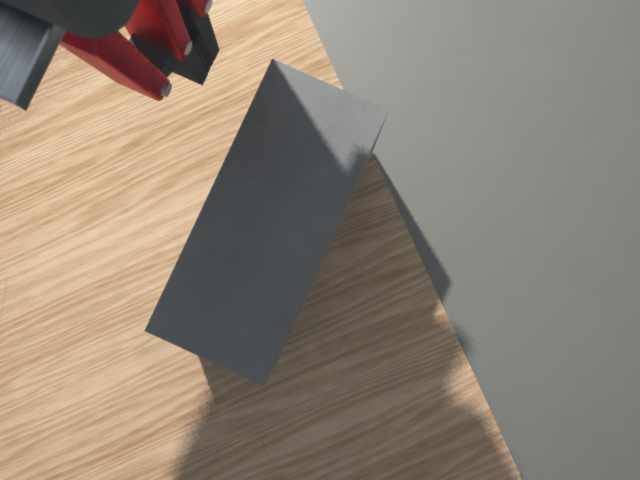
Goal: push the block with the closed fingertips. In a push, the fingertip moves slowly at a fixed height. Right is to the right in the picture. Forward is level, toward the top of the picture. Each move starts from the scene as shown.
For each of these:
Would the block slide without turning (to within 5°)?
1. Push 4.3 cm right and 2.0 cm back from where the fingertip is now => No
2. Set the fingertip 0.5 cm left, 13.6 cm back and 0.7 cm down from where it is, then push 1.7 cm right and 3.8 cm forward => Yes
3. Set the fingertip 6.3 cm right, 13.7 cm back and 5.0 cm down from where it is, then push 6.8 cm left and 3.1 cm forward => No
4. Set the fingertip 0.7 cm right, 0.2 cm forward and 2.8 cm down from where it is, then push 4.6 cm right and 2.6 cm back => No
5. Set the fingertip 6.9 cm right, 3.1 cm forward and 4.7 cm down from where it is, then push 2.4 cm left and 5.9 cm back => Yes
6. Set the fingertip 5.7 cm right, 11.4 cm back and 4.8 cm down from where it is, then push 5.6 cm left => No
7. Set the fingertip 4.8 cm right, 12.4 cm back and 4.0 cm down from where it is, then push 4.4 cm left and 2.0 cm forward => No
